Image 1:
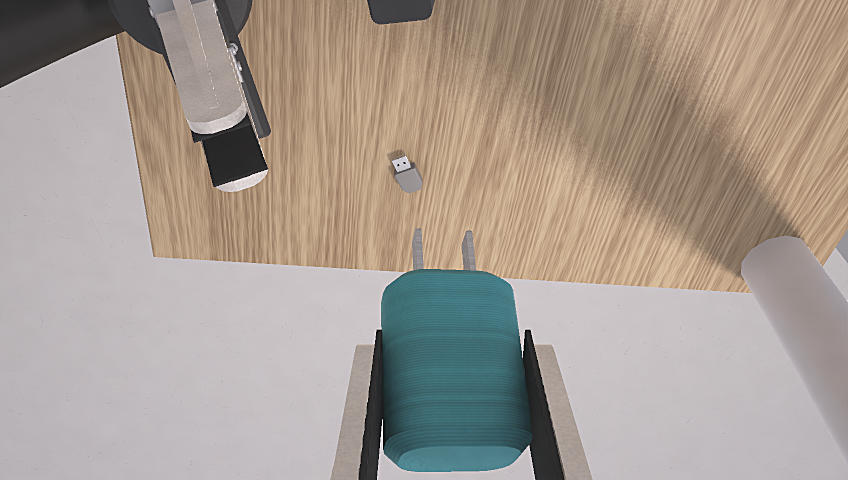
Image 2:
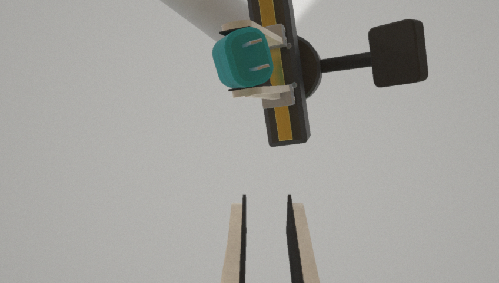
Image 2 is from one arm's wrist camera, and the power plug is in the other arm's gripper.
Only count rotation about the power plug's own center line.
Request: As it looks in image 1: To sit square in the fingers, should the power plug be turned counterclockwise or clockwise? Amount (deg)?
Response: counterclockwise, 9°
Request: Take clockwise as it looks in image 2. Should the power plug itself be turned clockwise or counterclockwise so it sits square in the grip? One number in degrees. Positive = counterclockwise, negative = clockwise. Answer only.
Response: -9
